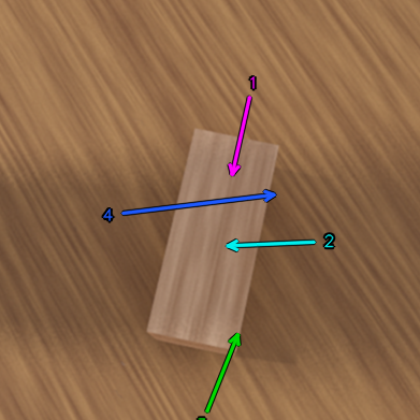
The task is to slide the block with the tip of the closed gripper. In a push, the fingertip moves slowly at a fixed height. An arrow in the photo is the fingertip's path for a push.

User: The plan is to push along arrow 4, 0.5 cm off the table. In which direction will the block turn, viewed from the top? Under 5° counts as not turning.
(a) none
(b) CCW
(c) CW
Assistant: c
